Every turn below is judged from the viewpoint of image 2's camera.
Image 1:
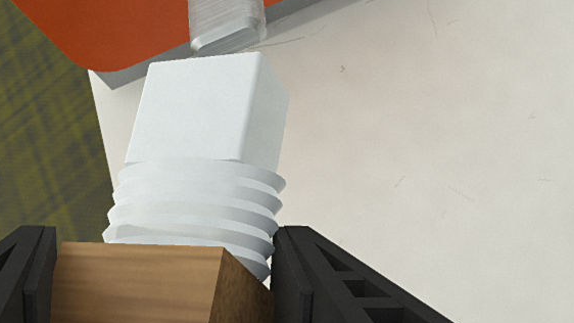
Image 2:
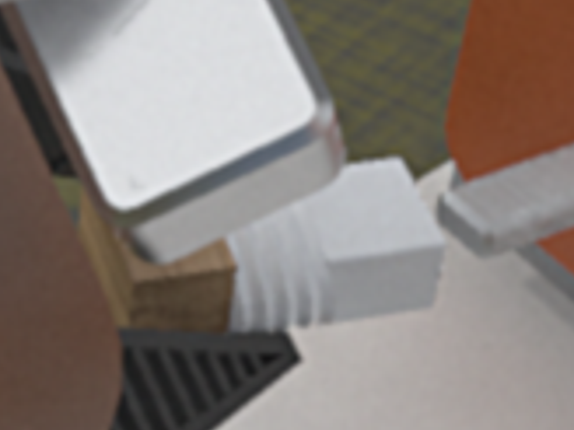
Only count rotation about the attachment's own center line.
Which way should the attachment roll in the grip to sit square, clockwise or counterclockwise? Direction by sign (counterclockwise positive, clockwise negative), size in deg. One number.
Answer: -29
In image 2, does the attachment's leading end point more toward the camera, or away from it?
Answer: Away
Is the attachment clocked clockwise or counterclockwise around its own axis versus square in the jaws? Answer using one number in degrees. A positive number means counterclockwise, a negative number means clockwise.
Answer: +29
